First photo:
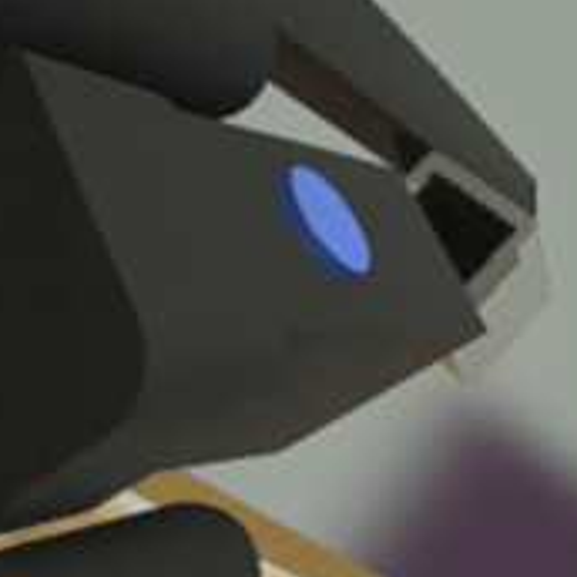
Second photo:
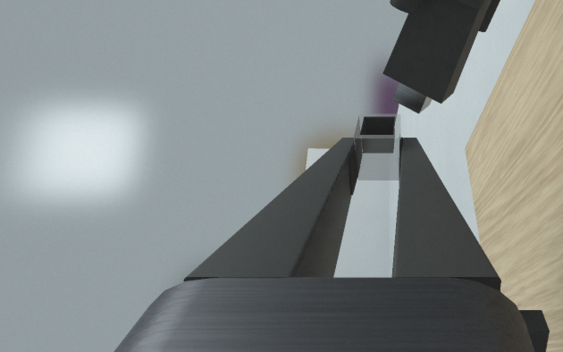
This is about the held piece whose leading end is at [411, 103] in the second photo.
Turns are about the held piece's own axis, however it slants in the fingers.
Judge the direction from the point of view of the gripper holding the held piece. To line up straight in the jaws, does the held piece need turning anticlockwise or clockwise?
Clockwise
